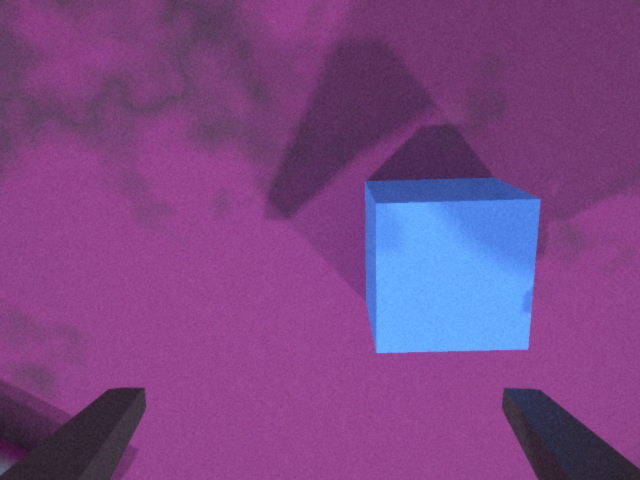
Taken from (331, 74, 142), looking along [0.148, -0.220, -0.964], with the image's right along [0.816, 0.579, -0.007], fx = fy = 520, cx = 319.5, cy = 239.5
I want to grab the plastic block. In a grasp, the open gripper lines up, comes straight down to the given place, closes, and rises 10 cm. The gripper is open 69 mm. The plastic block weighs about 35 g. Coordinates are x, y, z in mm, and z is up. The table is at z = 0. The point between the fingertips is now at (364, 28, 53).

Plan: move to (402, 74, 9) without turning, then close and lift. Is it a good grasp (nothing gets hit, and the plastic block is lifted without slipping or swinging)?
No.

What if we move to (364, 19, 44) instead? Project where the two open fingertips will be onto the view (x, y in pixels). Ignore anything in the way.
(136, 406) and (459, 407)
